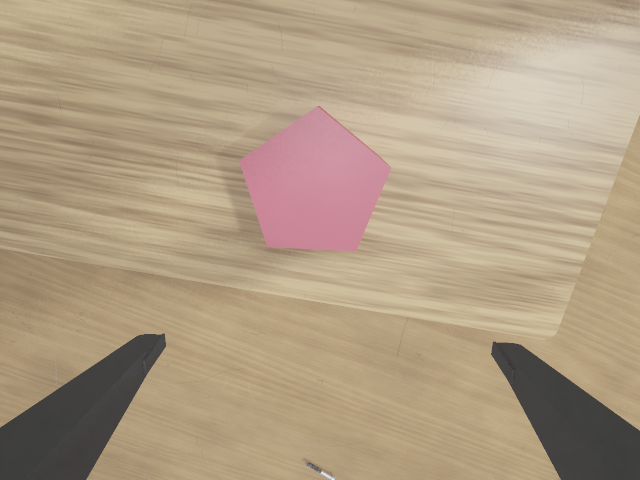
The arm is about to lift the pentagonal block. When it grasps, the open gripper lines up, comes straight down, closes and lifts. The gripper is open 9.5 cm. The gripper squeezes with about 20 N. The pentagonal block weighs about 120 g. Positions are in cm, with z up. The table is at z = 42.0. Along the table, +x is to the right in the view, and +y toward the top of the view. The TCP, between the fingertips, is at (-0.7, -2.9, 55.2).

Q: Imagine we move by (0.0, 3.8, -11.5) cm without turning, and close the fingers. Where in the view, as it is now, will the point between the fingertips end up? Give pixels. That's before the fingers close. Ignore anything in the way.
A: (329, 163)

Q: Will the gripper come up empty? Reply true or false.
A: false

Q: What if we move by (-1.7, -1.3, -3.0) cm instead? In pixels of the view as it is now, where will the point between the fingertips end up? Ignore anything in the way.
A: (282, 331)

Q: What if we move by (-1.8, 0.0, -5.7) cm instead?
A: (286, 271)
